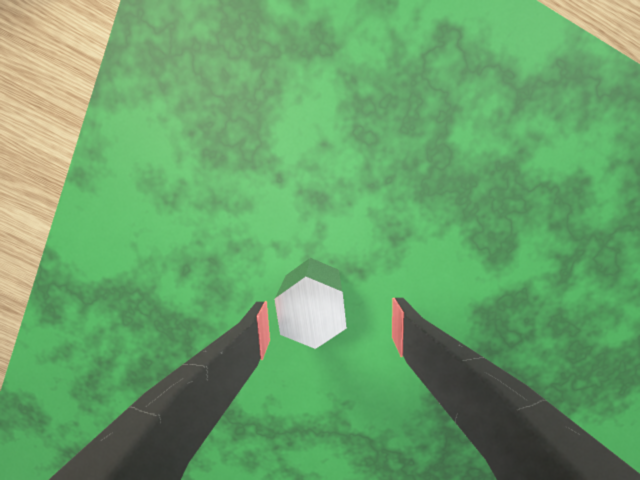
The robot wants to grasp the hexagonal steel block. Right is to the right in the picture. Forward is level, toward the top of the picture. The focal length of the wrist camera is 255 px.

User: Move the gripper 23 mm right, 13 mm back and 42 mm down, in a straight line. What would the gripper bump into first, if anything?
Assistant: The hexagonal steel block
